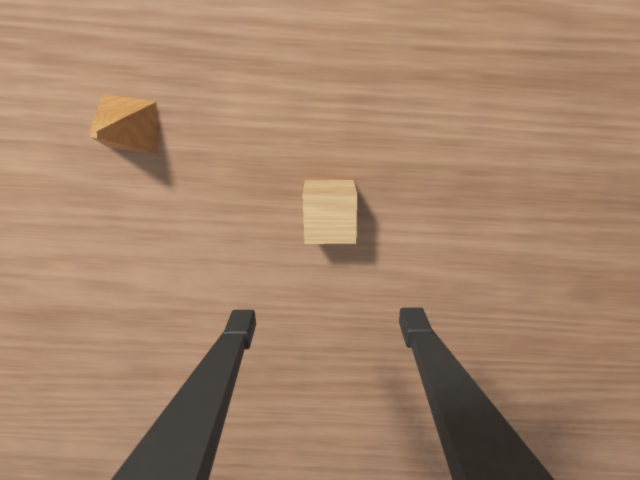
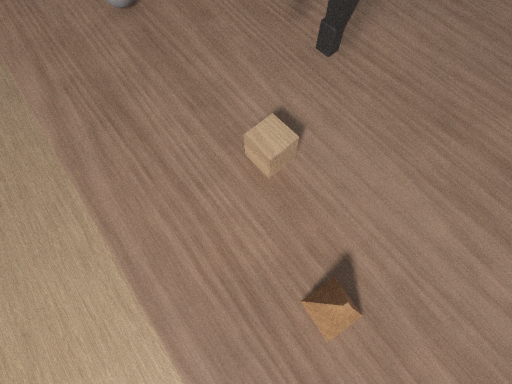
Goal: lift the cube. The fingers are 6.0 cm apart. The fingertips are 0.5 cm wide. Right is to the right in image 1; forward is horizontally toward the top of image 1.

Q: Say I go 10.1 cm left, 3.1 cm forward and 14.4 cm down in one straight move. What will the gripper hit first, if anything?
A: Nothing
